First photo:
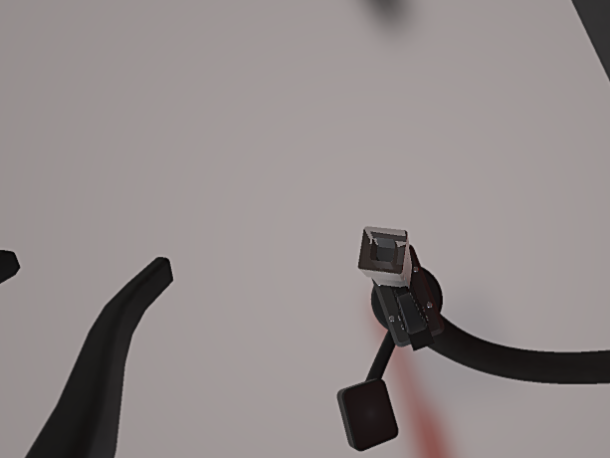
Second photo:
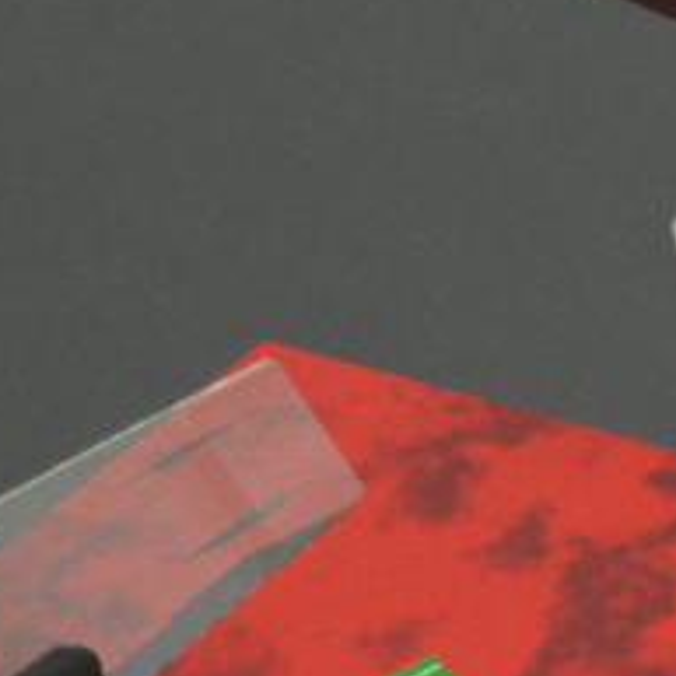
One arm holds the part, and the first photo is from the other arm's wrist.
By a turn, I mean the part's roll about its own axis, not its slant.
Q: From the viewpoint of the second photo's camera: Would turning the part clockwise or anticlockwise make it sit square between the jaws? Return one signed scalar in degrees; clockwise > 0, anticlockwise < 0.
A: 28

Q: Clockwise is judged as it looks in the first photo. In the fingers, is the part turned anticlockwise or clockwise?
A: Clockwise

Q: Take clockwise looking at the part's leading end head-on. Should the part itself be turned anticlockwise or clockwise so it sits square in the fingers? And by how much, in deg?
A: 28° anticlockwise

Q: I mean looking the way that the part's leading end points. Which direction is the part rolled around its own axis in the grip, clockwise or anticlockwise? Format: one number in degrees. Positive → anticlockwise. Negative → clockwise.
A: 28

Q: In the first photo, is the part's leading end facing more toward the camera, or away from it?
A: Toward
